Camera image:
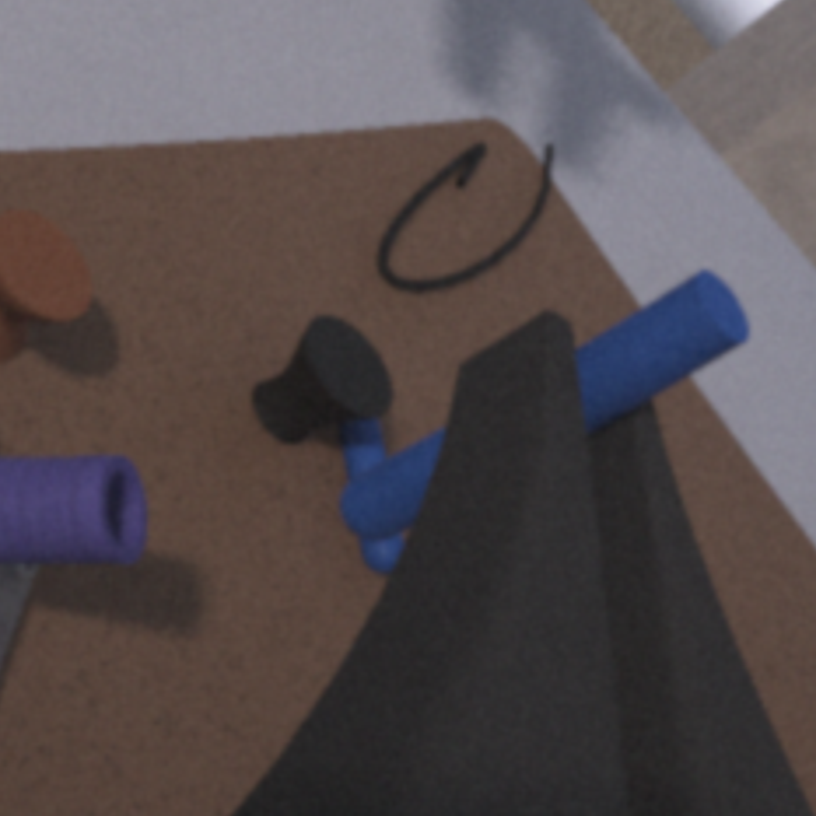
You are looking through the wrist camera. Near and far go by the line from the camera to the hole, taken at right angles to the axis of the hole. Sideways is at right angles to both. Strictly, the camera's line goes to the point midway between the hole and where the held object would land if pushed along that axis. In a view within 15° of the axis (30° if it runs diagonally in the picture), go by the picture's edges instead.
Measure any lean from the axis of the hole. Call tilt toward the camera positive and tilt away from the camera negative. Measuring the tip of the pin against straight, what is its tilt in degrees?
-27°
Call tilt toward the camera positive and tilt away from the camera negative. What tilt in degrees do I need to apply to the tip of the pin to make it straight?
+27°
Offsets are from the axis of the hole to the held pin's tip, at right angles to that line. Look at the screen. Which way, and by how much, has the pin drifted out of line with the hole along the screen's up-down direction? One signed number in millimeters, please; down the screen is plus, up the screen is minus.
+2 mm
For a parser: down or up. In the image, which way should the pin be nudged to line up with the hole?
up
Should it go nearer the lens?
No
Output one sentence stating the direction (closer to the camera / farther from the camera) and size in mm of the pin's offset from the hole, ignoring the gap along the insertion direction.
The pin is 2 mm closer to the camera.
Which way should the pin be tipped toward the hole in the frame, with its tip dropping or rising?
rising
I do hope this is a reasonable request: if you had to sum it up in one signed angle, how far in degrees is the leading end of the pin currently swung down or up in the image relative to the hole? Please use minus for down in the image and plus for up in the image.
-18°
